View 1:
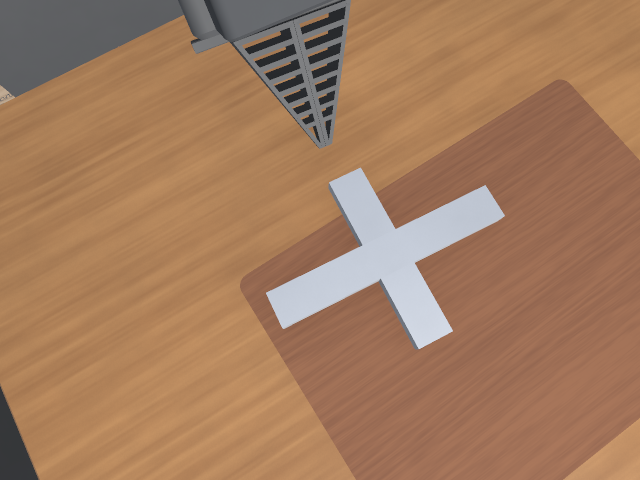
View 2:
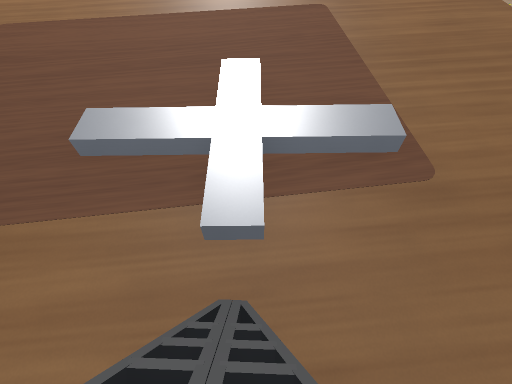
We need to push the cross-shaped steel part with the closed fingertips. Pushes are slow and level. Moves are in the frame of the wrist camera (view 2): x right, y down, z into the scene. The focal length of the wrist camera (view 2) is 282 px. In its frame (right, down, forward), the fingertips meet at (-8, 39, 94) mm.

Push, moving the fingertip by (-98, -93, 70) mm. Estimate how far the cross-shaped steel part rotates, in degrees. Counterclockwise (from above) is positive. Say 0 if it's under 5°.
-16

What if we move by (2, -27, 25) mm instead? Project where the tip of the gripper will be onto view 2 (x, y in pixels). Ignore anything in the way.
(241, 222)

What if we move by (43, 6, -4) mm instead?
(364, 335)
